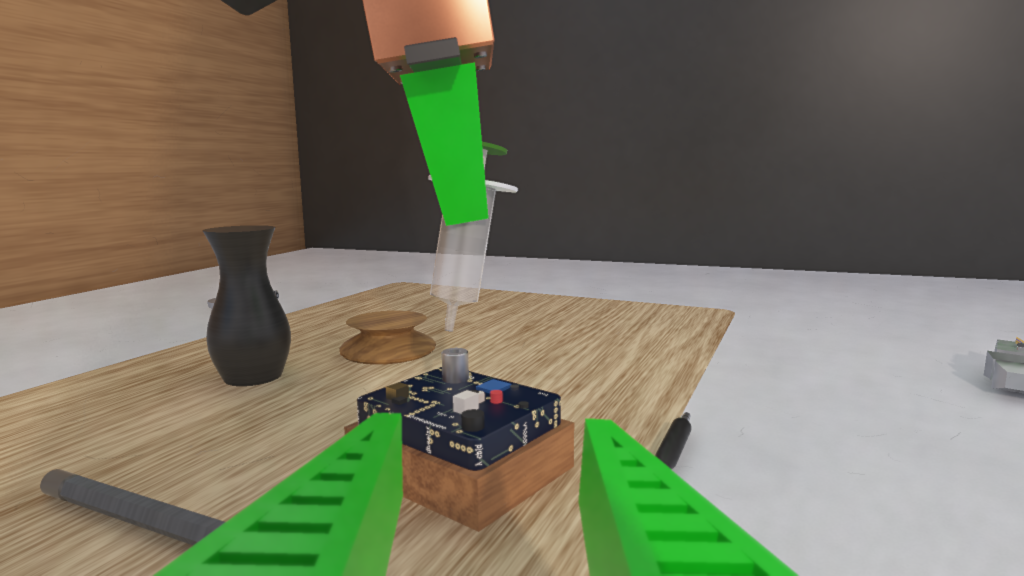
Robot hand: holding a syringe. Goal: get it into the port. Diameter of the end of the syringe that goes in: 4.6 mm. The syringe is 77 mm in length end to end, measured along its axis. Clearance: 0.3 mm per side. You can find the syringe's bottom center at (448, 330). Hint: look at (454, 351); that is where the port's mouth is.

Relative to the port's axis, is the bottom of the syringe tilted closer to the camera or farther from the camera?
closer
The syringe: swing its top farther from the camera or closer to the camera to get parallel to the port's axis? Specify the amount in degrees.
closer, 6°
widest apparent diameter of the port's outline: 13 px
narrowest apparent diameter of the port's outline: 4 px
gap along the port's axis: 0.76 cm
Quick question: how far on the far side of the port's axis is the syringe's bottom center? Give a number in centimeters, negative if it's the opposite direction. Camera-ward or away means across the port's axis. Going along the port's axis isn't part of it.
0.49
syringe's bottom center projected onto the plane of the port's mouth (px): (449, 348)
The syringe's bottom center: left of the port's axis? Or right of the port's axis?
left
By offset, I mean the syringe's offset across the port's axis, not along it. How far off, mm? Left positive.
2.3 mm
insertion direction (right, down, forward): [0.01, 0.98, 0.19]
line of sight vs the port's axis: 73°
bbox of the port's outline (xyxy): [448, 349, 461, 353]
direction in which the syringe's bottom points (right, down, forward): [-0.16, 0.98, 0.07]
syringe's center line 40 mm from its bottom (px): (463, 235)
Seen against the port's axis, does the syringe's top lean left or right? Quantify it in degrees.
right, 11°
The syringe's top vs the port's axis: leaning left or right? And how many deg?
right, 11°
